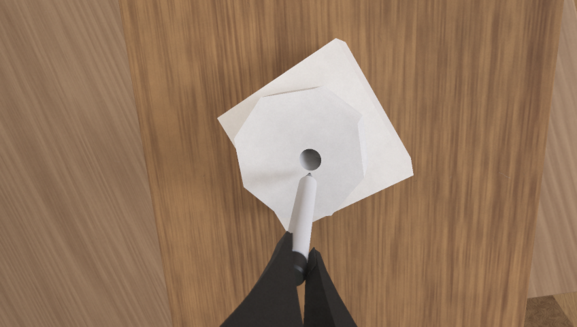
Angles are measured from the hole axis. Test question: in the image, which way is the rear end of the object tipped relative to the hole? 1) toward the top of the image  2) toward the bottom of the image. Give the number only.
2

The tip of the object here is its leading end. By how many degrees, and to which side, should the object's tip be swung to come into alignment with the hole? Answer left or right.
9 degrees, right

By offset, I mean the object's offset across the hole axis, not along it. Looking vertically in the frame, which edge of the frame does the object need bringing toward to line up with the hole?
The top edge

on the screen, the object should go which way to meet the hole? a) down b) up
b
